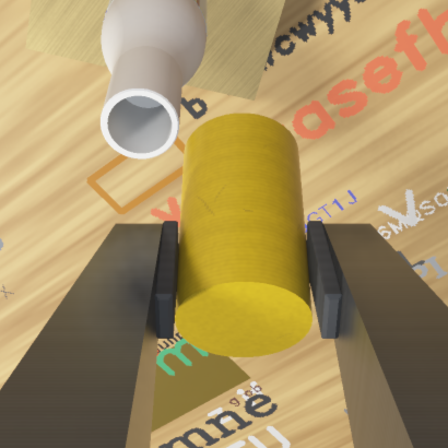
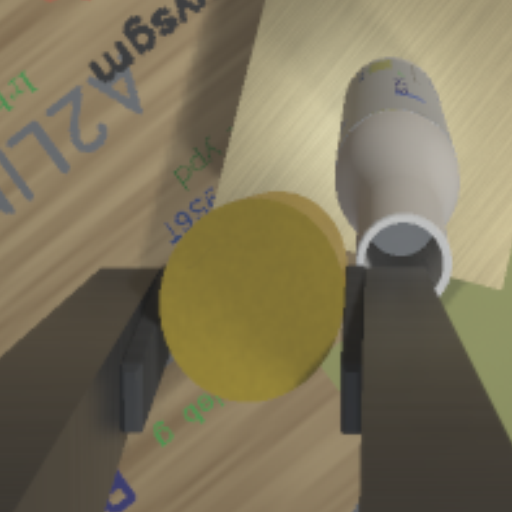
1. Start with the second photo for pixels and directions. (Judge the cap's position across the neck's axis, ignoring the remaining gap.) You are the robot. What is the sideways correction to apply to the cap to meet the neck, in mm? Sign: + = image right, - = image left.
+16.1 mm
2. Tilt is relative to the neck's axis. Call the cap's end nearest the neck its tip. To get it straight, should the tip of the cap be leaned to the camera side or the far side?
Lean it 15° to the camera side.
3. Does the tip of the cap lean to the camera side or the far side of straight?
It leans to the far side, by 15°.
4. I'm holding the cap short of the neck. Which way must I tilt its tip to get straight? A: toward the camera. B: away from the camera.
A
